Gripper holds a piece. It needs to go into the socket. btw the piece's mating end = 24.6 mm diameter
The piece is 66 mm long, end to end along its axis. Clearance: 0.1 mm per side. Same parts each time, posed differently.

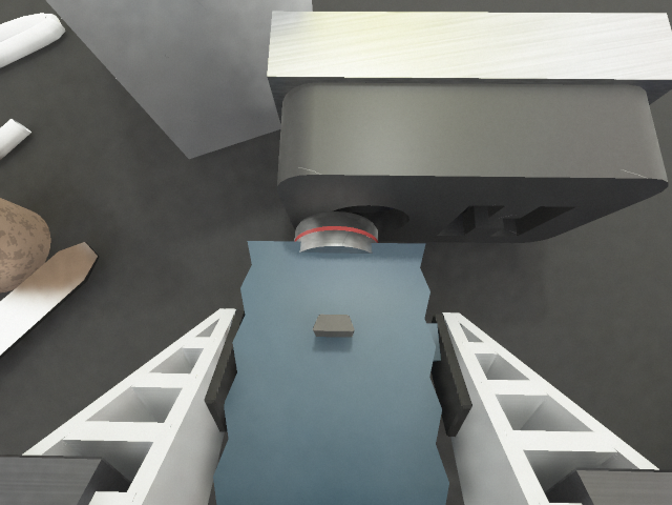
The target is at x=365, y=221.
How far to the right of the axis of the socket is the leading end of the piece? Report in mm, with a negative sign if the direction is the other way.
-8.5

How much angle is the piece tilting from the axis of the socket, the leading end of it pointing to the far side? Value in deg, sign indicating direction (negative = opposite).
10

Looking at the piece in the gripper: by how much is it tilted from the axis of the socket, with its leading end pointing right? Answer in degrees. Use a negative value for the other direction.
0

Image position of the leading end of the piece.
x=336, y=231

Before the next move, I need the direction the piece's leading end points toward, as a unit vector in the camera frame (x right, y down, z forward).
[0.02, -0.92, 0.39]

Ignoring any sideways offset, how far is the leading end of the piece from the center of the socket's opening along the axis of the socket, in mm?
2.1 mm

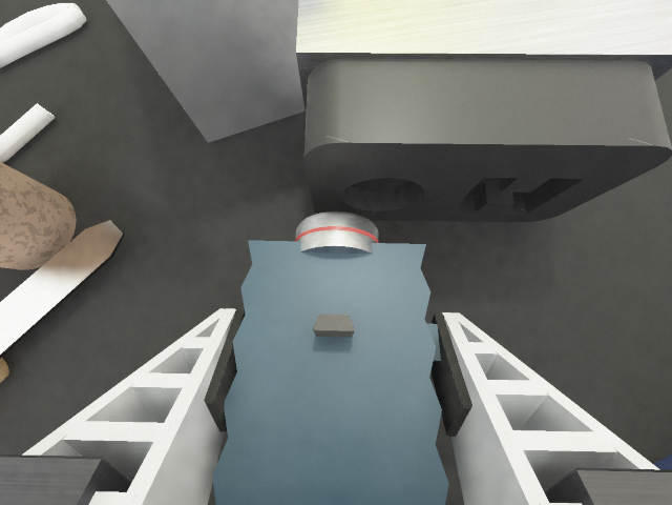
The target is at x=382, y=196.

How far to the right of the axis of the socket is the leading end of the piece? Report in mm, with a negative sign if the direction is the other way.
-13.6

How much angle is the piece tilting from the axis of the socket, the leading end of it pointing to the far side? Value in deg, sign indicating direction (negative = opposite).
10

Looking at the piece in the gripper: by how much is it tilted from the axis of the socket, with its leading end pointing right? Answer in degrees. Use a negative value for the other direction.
0

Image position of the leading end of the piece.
x=337, y=231

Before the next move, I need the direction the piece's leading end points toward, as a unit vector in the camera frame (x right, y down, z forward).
[0.03, -0.92, 0.39]

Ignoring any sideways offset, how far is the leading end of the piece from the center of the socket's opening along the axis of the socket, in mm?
10.9 mm

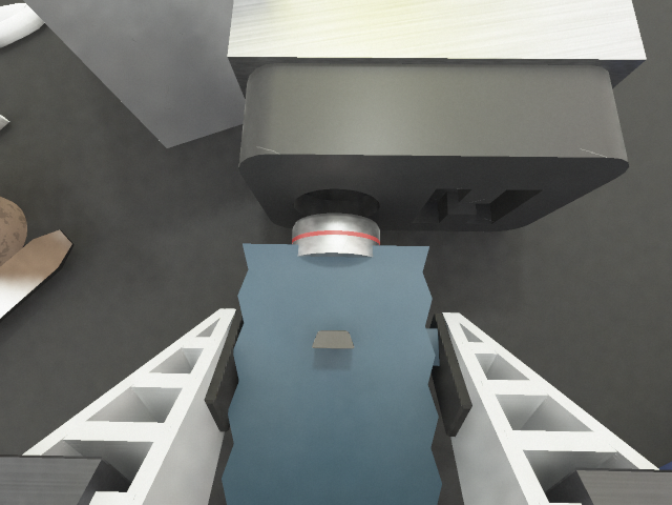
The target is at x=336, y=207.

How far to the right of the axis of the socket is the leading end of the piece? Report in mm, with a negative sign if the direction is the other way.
0.0

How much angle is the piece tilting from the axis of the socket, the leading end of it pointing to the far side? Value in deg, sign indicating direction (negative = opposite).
0

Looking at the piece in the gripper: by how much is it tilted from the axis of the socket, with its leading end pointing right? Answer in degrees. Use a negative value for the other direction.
0

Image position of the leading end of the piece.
x=336, y=227

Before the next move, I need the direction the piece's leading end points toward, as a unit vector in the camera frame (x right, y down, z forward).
[0.02, -0.97, 0.23]

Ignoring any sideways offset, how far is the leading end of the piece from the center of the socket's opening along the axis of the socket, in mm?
6.1 mm

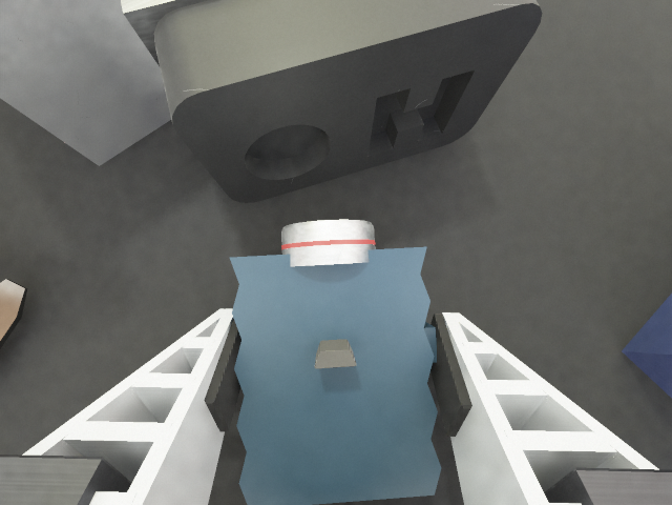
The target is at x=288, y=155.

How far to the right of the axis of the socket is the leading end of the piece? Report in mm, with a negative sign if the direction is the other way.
4.0

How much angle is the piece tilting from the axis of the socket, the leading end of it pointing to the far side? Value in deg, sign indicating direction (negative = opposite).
-12

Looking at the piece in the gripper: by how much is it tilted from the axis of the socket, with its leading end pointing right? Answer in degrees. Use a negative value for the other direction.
15

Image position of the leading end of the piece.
x=327, y=226

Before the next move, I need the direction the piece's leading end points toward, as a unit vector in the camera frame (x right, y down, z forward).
[-0.05, -1.00, 0.04]

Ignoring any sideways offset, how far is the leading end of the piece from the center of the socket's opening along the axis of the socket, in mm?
23.1 mm

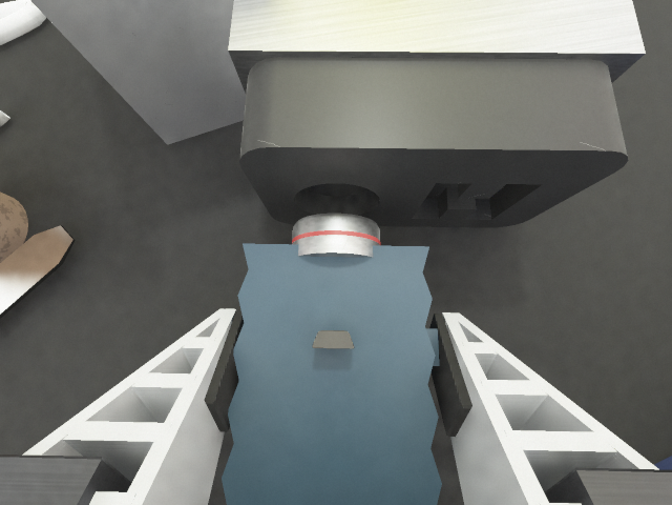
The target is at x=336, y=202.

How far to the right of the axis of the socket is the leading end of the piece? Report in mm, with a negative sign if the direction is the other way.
0.0

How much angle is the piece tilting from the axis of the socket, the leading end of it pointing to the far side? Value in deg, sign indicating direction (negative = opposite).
0

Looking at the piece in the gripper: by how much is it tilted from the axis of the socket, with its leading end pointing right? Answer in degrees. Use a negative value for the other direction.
0

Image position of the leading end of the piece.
x=336, y=227

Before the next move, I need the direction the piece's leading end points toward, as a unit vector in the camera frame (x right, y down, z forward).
[0.02, -0.97, 0.23]

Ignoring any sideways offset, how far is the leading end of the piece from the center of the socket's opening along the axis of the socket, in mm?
7.6 mm

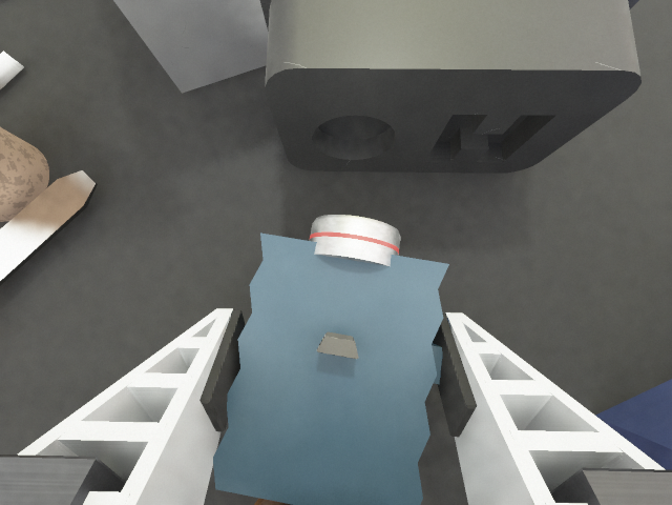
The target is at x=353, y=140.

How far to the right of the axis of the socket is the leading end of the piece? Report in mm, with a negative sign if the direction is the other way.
1.0

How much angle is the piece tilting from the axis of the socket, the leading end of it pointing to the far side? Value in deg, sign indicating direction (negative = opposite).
0

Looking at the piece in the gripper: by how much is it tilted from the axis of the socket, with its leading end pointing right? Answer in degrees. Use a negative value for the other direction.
9

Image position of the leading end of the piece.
x=356, y=227

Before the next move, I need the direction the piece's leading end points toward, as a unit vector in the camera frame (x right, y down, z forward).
[0.17, -0.97, 0.15]

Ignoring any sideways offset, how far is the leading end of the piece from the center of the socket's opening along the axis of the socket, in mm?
27.3 mm

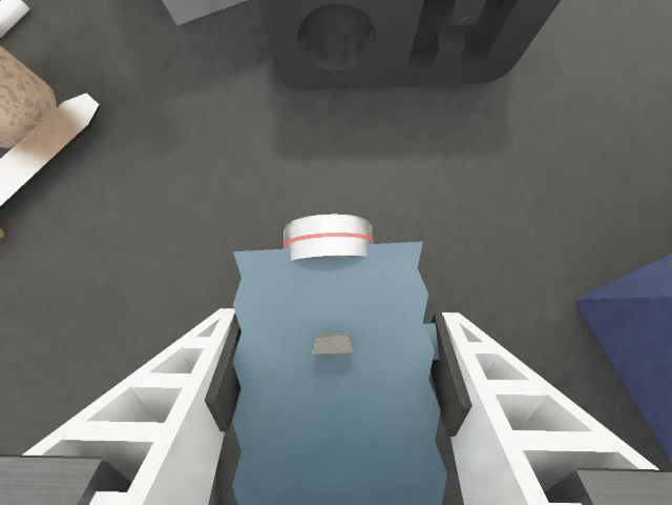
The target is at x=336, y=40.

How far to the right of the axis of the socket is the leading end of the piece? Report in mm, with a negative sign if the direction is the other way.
-3.3

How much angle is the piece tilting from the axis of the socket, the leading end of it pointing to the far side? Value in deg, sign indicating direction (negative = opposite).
0

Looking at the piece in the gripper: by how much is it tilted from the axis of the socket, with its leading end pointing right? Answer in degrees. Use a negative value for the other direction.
-2

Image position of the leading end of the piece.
x=327, y=226

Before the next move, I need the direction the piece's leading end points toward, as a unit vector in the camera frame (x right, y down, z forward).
[-0.05, -0.98, 0.18]

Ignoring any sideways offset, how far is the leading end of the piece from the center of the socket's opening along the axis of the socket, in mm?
61.4 mm

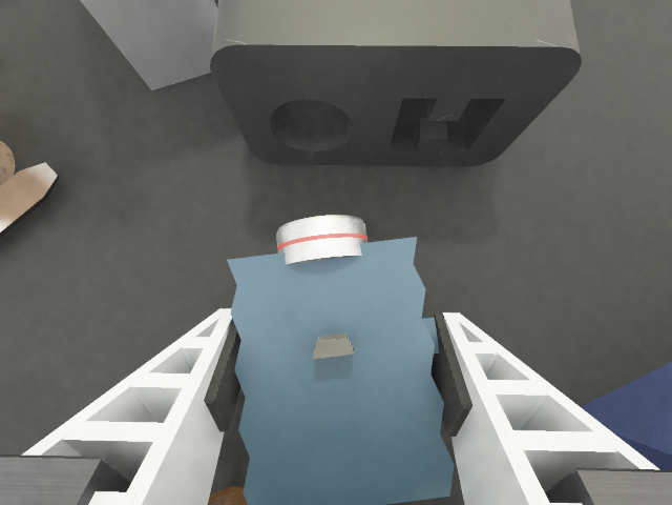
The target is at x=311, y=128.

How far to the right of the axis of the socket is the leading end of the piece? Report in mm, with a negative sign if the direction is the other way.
3.7

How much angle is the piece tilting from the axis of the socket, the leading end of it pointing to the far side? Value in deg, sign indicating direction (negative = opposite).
-4

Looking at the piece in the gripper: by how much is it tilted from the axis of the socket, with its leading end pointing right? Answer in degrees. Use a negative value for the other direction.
-8

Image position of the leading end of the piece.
x=320, y=227

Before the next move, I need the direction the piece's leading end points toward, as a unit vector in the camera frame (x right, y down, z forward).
[-0.12, -0.98, 0.15]

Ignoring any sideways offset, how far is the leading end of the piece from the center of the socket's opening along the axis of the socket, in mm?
30.6 mm
